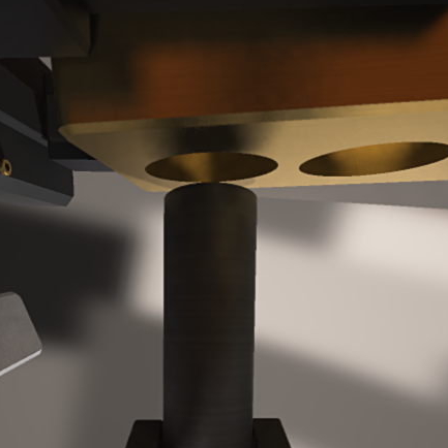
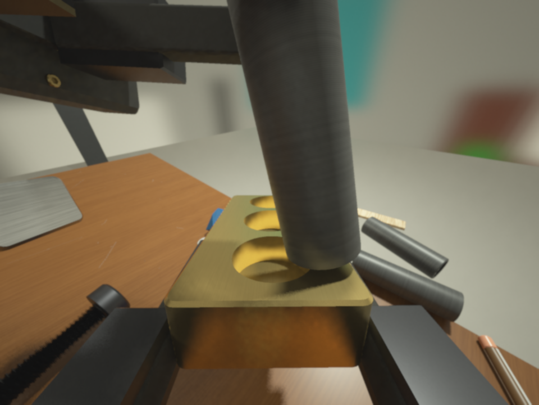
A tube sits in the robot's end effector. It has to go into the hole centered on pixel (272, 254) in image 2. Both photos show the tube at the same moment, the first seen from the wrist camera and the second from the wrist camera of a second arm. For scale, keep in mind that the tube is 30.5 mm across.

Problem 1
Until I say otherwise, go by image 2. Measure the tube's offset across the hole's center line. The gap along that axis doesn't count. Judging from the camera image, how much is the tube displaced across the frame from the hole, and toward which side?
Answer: 20.6 mm toward the right
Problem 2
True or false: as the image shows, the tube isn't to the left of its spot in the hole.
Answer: True
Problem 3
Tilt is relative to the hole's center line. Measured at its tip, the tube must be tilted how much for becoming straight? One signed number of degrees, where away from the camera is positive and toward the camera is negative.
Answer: -2.4°
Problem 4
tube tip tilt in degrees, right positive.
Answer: 12.7
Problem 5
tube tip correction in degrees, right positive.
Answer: -12.7
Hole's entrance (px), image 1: (210, 170)
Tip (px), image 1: (210, 201)
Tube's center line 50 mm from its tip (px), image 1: (208, 353)
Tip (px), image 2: (321, 245)
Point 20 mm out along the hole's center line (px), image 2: (272, 211)
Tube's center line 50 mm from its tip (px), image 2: (300, 120)
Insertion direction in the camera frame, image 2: [0.00, 0.96, 0.30]
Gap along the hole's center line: 5.3 mm
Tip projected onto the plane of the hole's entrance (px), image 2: (320, 256)
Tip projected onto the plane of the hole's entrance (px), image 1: (210, 184)
